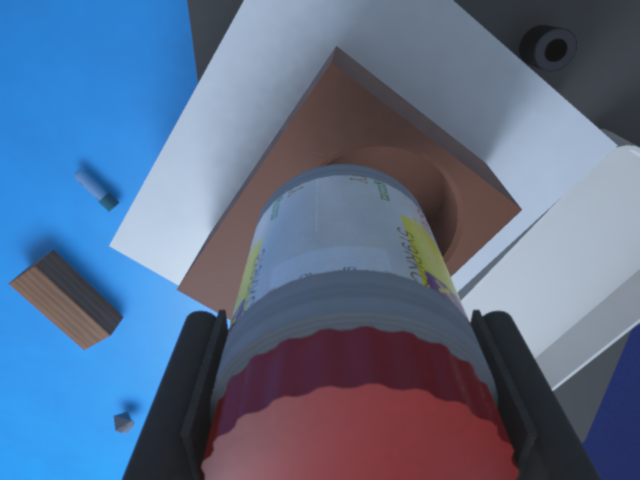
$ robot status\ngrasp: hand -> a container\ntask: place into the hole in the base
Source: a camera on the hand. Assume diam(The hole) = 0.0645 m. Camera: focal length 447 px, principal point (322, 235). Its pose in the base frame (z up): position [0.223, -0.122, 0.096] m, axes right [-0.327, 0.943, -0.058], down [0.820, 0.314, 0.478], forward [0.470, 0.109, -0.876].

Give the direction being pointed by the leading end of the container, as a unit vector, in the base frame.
[-0.01, -0.06, -1.00]
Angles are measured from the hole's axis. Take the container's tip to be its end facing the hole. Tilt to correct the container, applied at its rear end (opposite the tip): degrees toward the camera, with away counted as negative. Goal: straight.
2°
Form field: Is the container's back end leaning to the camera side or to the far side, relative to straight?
The back end leans 2° to the far side.
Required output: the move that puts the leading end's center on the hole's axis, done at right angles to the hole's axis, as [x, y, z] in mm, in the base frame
[4.8, 16.6, 0.0]
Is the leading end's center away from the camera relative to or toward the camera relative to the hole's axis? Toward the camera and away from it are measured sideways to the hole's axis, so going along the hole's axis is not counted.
Toward
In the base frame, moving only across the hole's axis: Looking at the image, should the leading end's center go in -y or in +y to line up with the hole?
+y
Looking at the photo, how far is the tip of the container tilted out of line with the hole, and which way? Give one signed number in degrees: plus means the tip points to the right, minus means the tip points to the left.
-3°
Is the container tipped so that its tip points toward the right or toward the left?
Its tip points toward the left.
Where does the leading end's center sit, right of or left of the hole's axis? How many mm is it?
13 mm left
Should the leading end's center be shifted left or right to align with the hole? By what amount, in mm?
13 mm right
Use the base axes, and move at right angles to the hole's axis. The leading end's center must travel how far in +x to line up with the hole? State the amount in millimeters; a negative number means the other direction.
+5
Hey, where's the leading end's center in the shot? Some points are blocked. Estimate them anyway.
(340, 241)
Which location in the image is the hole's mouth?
(377, 225)
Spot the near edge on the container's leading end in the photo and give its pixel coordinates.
(336, 168)
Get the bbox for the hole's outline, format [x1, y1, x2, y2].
[297, 148, 458, 290]
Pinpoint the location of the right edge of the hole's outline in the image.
(458, 222)
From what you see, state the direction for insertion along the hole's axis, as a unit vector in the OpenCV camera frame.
[0.06, -0.48, 0.88]
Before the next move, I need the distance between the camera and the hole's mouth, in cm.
18.2 cm
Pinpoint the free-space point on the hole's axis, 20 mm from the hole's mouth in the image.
(379, 250)
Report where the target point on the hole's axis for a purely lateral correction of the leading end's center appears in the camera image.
(381, 268)
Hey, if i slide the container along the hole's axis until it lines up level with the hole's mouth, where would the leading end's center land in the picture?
(342, 202)
